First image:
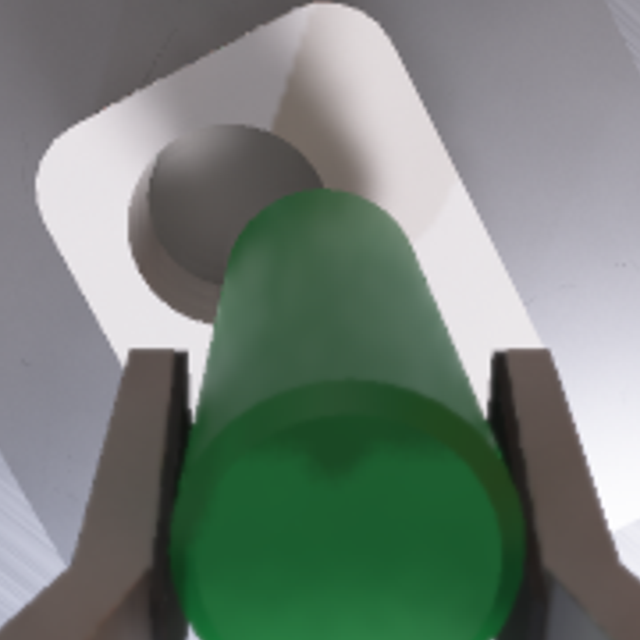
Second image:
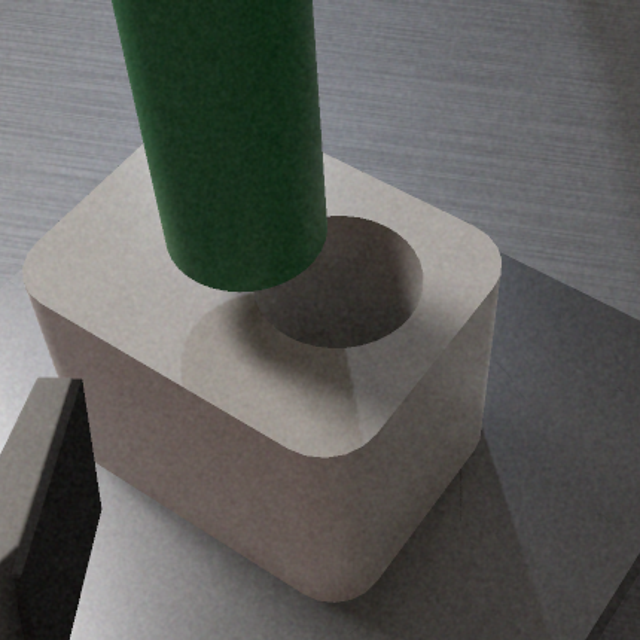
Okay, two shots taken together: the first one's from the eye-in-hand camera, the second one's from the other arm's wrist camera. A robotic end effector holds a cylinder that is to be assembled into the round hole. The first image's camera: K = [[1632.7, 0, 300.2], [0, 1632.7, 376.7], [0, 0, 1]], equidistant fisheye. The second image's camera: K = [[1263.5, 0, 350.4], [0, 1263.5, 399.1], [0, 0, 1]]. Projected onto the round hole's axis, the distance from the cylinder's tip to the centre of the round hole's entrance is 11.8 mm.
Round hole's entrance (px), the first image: (229, 226)
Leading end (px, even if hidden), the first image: (322, 282)
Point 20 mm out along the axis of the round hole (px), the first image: (222, 247)
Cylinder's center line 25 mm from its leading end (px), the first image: (326, 322)
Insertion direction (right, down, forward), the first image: [0.00, -0.23, 0.97]
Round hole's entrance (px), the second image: (338, 279)
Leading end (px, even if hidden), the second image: (247, 237)
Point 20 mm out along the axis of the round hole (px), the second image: (334, 197)
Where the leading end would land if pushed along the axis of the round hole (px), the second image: (253, 284)
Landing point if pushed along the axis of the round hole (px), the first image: (321, 268)
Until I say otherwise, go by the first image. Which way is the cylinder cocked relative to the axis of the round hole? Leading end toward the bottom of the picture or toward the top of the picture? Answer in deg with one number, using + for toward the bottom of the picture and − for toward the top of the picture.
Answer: -1
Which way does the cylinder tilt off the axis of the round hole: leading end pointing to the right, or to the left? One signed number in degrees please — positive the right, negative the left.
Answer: 0
